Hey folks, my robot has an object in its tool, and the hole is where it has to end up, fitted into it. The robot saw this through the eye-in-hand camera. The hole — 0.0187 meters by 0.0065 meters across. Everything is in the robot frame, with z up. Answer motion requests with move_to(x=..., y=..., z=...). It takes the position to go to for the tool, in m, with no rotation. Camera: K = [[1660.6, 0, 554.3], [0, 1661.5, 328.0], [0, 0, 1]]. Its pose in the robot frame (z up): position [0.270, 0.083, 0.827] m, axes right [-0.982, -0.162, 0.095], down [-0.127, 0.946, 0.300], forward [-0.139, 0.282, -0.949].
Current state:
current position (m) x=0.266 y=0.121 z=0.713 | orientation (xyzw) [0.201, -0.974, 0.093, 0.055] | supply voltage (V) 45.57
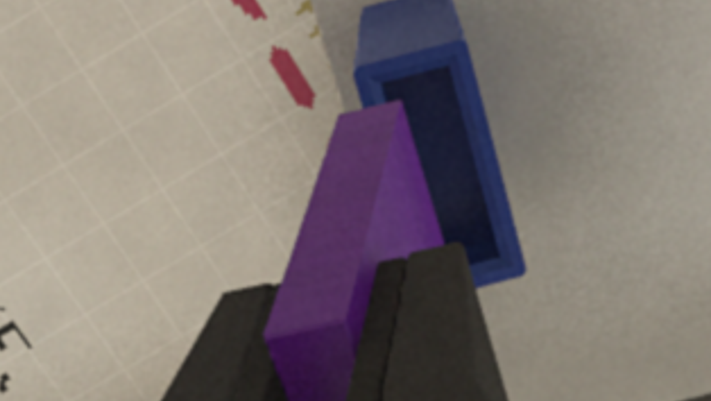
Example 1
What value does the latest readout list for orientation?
[0.201, -0.974, 0.093, 0.055]

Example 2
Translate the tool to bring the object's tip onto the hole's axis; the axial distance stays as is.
move_to(x=0.262, y=0.120, z=0.713)
